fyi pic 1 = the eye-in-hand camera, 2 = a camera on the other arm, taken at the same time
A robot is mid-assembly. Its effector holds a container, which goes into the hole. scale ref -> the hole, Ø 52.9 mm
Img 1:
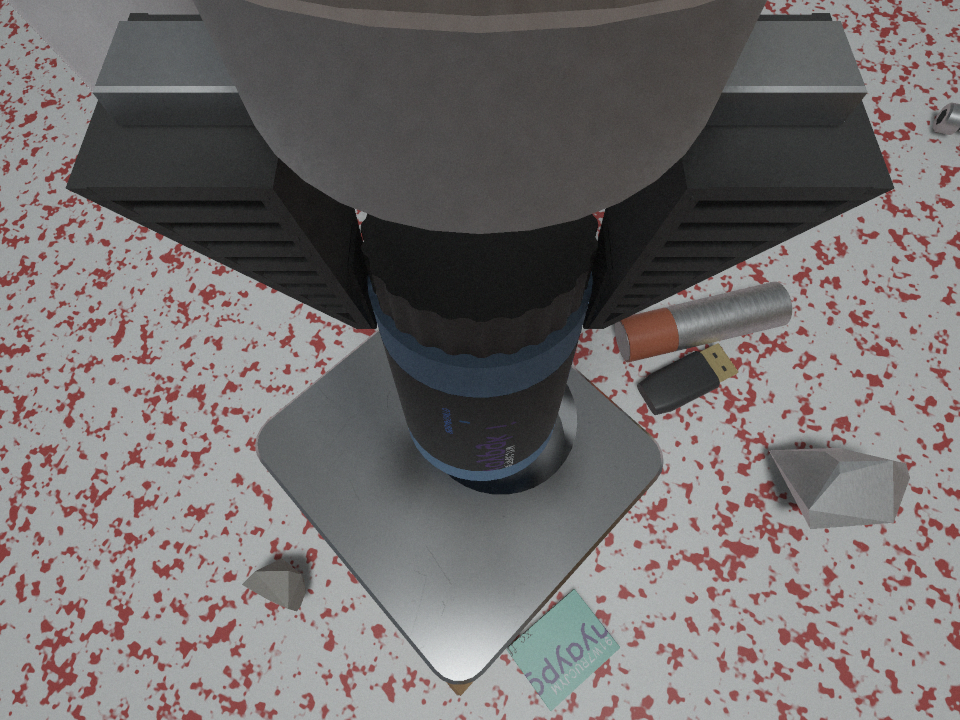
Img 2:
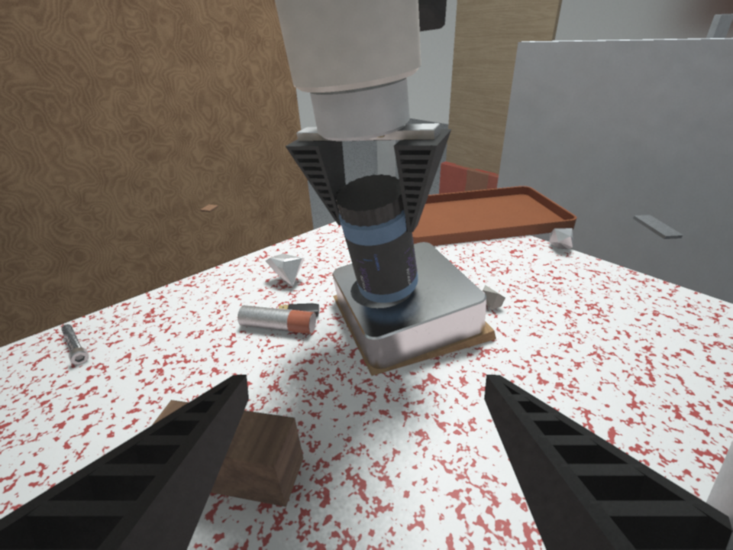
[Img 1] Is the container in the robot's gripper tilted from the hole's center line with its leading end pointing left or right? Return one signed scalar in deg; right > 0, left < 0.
1
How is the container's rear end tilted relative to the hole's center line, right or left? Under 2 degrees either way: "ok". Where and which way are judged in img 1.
ok
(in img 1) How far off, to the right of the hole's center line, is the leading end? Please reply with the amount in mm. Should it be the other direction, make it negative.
-6.4
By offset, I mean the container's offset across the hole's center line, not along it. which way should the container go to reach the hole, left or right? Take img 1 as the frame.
right
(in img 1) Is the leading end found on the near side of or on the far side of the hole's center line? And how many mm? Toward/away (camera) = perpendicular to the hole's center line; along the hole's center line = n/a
0.6 mm to the near side
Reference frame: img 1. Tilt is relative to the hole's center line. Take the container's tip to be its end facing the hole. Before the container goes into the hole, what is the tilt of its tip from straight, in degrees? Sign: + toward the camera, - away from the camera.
+8°
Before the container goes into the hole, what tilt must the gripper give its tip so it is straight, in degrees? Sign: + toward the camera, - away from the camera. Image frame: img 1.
-8°
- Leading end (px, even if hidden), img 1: [481, 411]
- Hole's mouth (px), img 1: [499, 416]
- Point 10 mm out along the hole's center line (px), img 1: [500, 407]
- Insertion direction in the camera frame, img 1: [0.00, 0.38, 0.92]
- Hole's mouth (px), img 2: [381, 287]
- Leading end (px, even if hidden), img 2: [388, 282]
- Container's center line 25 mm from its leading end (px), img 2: [383, 259]
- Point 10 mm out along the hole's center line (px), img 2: [380, 277]
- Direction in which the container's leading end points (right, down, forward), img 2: [0.19, 0.73, 0.66]
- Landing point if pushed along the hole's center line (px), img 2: [389, 288]
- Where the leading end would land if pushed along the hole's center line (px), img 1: [481, 416]
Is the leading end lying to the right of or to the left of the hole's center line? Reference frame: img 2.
Right
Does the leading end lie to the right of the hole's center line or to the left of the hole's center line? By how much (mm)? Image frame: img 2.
5.8 mm right
